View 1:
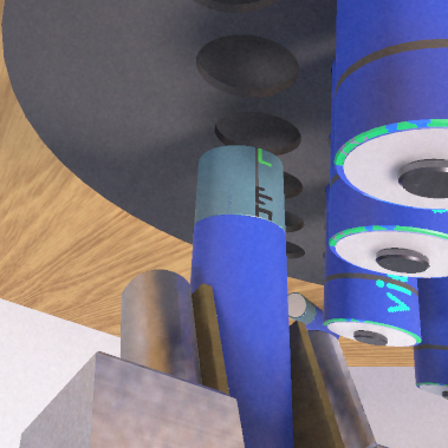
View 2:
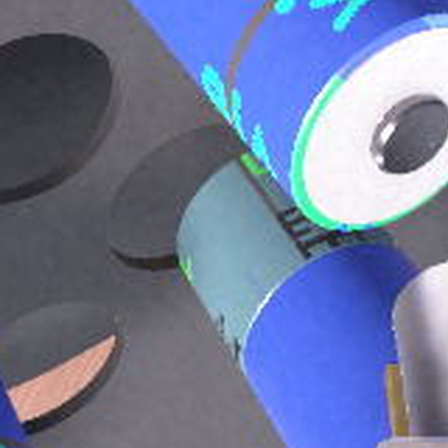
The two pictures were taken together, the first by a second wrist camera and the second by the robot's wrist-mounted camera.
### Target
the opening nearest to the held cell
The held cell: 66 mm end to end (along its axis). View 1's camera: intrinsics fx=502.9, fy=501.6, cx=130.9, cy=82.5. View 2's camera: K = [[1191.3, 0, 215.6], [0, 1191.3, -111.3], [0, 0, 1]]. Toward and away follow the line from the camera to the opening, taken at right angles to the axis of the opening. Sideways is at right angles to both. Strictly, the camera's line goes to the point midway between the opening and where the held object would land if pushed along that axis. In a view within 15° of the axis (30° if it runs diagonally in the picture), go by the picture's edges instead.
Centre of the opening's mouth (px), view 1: [256, 135]
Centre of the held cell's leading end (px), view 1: [240, 164]
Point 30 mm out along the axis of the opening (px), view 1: [240, 271]
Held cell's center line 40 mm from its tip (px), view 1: [236, 366]
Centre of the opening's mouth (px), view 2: [189, 199]
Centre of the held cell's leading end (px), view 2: [258, 217]
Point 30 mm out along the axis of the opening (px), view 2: [352, 427]
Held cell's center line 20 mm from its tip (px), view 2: [358, 359]
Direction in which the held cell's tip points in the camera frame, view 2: [-0.41, -0.40, 0.82]
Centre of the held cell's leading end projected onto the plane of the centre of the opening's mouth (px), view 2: [231, 182]
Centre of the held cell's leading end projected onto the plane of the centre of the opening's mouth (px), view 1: [243, 142]
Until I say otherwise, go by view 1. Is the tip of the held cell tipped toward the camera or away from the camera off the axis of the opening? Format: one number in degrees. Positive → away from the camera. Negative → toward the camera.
+1
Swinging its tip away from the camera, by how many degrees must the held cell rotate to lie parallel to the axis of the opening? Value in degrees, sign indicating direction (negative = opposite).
-1
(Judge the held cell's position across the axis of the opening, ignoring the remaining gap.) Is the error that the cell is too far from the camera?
Yes
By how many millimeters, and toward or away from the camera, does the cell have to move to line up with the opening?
4.2 mm toward the camera.
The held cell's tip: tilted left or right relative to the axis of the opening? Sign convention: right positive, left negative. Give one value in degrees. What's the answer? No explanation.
-6
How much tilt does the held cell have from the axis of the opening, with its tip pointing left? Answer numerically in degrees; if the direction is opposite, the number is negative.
+6
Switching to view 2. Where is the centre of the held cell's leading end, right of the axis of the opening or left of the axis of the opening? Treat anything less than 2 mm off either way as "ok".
Right
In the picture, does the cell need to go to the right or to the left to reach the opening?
It needs to go to the left.
